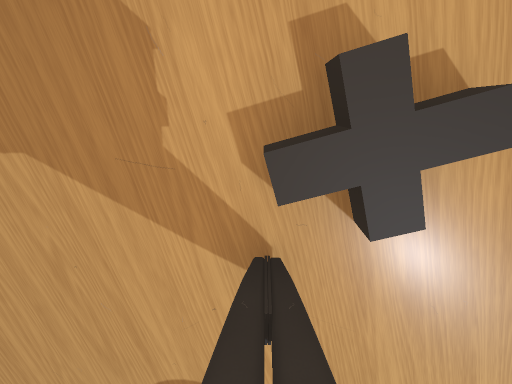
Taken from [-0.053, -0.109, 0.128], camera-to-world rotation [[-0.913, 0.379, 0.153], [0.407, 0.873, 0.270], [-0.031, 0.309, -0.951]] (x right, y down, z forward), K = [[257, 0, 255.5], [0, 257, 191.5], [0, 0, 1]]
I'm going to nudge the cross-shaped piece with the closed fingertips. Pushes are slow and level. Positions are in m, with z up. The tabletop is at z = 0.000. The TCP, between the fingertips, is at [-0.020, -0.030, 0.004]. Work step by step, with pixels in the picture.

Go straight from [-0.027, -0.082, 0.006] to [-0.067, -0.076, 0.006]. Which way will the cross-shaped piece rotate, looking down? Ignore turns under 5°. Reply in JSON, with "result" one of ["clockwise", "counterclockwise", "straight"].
Center of mass: [375, 146]
Path: [237, 182] to [317, 160]
Looking along the push, its line passes 0.001 m right of the center of mass.
That leaves almost no lever to turn it.
Answer: {"result": "straight"}
